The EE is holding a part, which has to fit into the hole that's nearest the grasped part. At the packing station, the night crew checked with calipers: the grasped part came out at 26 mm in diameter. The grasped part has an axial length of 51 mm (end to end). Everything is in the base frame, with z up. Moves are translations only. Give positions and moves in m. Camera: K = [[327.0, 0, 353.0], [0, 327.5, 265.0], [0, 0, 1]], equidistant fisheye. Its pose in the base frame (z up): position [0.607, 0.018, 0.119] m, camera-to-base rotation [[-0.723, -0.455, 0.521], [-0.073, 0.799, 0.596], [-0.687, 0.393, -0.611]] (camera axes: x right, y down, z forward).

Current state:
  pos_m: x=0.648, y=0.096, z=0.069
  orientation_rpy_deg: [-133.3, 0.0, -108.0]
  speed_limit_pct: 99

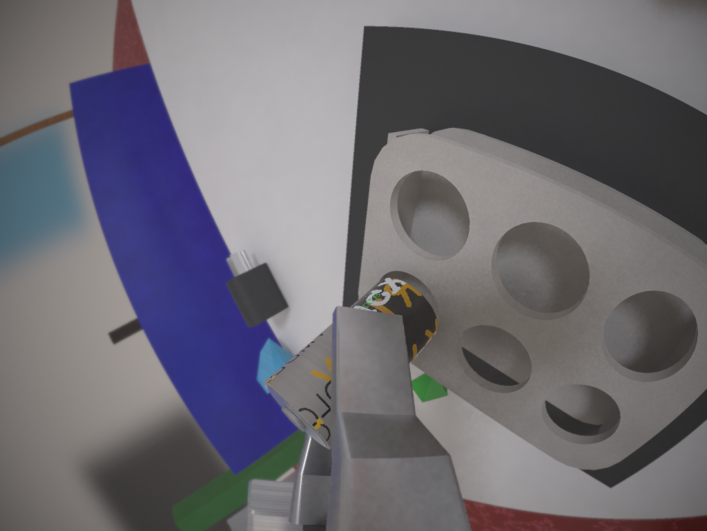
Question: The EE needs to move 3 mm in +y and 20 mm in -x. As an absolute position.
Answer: x=0.628, y=0.099, z=0.069
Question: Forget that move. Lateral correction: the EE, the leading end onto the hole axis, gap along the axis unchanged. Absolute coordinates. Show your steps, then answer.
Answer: Now at x=0.648, y=0.096, z=0.069
Move by x=0.001, y=0.001, z=0.000
x: 0.648 + 0.001 = 0.649
y: 0.096 + 0.001 = 0.097
z: 0.069 + 0.000 = 0.069
Answer: x=0.649, y=0.097, z=0.069
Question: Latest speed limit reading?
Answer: 99%
